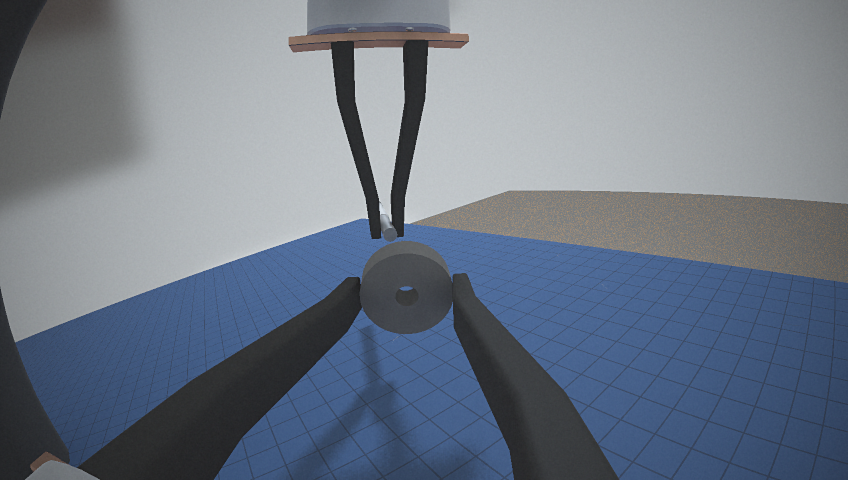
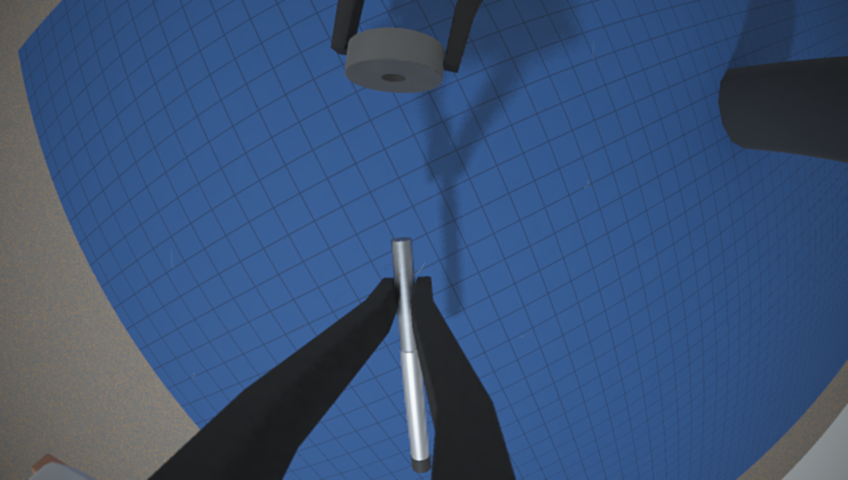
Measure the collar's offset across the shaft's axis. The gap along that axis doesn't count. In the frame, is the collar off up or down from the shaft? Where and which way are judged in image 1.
down

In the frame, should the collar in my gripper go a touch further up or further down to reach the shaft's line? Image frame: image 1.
up

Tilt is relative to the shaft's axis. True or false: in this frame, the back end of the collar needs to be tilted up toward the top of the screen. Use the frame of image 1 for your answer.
True

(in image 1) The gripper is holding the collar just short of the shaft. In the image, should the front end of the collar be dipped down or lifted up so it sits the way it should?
down

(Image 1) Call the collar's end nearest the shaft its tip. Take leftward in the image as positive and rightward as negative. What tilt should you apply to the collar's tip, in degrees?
7°

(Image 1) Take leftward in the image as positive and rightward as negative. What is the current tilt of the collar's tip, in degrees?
-7°

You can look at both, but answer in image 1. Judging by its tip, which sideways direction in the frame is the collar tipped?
Right
